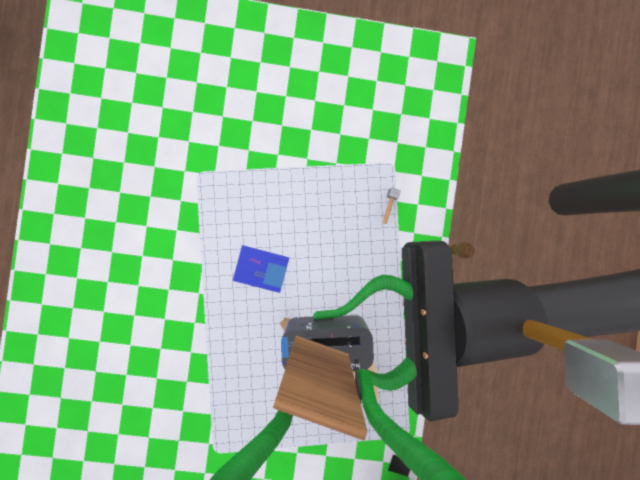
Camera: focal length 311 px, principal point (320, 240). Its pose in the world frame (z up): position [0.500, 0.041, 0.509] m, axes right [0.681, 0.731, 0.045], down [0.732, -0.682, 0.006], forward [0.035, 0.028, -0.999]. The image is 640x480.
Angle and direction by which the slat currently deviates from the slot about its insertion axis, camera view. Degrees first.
22° clockwise
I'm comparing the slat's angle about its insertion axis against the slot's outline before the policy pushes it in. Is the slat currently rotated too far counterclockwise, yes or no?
No.
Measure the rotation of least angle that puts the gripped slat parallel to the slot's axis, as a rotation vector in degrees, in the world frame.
[2, 2, 0]
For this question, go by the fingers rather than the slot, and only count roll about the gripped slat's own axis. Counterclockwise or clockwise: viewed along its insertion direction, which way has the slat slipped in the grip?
It has slipped clockwise in the grip.
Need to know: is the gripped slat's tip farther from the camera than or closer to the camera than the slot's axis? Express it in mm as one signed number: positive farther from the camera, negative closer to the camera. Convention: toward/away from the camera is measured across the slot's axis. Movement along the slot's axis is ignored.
-5.7
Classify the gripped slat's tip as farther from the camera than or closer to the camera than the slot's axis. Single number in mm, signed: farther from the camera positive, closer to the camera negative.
-5.7
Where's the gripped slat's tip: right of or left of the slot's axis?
Left
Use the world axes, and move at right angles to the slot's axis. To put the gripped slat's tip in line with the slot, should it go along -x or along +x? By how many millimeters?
9.9 mm +x
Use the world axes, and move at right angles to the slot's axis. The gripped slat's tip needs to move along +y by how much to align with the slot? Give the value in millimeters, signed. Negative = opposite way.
3.1
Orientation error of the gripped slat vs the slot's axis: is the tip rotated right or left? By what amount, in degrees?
0°
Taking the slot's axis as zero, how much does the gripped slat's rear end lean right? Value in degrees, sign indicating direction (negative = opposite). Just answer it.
0
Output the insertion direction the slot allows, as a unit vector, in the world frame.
[0.03, 0.04, -1.00]
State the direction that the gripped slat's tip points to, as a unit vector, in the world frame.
[0.07, 0.01, -1.00]
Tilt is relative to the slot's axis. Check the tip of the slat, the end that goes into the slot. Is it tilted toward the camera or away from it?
Away from it
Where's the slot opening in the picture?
(334, 342)
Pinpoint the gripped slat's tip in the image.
(321, 347)
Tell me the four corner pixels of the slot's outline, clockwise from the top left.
(307, 339), (360, 337), (360, 345), (308, 347)
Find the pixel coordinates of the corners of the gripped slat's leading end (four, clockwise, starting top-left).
(296, 335), (348, 353), (346, 359), (294, 340)
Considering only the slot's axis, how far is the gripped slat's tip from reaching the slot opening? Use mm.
23.9 mm
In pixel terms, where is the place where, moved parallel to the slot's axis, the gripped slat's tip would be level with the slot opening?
(321, 335)
